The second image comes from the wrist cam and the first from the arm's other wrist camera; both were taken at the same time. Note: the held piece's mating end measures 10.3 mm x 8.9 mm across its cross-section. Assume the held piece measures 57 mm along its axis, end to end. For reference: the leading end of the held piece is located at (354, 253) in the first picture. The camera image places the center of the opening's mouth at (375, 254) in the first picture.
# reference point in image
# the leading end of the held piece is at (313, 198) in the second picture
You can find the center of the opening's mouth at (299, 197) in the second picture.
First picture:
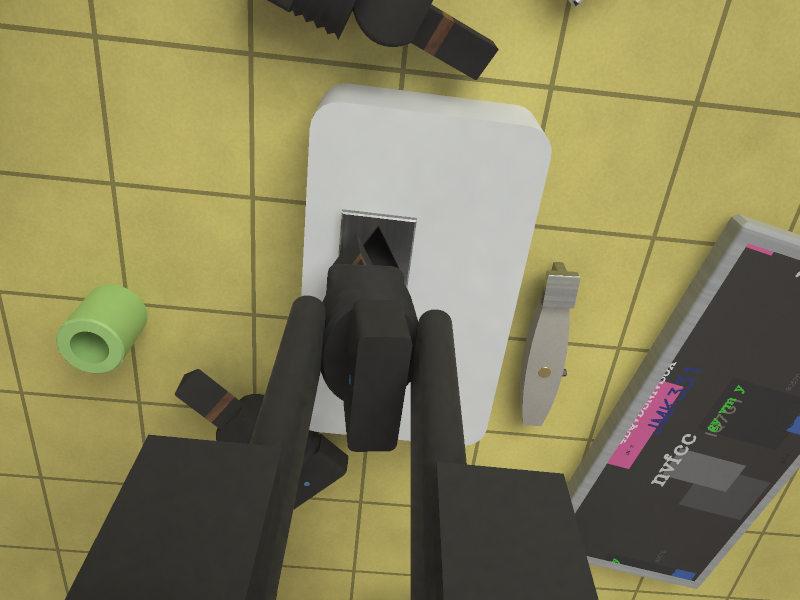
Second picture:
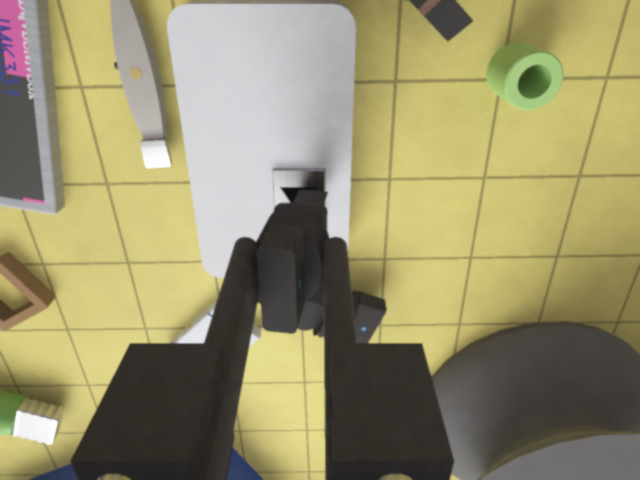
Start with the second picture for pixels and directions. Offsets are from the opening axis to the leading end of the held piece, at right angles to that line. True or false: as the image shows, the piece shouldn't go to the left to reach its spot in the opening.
False

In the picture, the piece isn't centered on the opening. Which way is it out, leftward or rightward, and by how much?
Rightward, 5.2 mm

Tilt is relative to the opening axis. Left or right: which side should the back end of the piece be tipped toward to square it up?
Right

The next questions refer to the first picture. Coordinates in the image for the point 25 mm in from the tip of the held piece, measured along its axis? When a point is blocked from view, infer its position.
(363, 305)

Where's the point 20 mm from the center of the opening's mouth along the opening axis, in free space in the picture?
(371, 293)

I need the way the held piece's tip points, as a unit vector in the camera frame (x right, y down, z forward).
[-0.15, -0.52, 0.84]

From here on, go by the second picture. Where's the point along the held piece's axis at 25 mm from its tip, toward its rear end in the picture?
(300, 232)

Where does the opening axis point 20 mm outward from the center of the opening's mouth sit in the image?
(296, 223)

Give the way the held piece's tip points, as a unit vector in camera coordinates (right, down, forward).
[0.15, -0.49, 0.86]

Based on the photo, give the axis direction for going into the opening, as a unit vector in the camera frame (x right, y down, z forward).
[0.00, -0.50, 0.86]

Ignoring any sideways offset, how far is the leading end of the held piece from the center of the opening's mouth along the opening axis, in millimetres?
0.9 mm

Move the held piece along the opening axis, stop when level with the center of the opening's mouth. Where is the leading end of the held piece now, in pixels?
(314, 197)

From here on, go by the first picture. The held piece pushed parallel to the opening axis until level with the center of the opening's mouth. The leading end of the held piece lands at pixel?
(354, 252)
